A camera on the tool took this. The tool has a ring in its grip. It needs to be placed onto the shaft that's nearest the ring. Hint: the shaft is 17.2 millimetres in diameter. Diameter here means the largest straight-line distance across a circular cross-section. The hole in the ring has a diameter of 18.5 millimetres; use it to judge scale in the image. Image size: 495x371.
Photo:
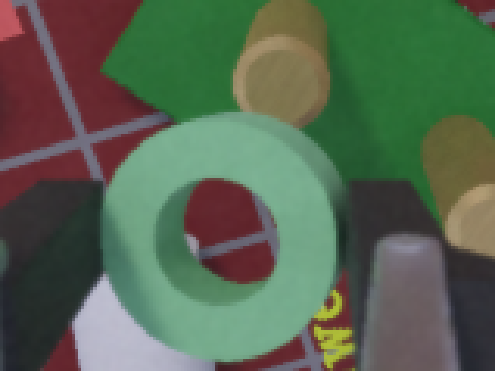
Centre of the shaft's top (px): (281, 86)
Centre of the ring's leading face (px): (241, 224)
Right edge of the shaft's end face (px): (318, 86)
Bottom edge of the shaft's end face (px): (281, 123)
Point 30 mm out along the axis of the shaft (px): (274, 127)
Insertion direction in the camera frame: [0.00, -0.31, 0.95]
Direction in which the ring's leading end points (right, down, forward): [0.18, -0.16, 0.97]

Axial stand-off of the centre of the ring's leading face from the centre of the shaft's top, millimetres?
Can't tell exactly from nearly end-on: about 24 to 44 mm. A look from the side would help.
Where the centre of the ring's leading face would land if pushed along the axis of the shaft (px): (252, 169)
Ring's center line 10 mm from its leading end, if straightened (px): (236, 246)

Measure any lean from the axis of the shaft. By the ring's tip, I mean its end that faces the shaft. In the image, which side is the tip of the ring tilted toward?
Right

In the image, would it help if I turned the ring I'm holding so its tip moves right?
No

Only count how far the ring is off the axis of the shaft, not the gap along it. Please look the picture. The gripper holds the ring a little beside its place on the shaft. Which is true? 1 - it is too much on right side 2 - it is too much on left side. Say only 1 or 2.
2

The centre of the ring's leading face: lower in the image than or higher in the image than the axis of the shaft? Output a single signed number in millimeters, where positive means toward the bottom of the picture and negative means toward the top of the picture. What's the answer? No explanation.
15.2

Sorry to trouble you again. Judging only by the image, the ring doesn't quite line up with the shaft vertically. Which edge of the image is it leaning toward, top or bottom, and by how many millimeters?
Bottom, 15.2 mm

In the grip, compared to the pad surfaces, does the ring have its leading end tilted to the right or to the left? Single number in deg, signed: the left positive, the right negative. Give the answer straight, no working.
-10

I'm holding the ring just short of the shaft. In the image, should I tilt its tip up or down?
Up

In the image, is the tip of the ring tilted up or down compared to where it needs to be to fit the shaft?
down
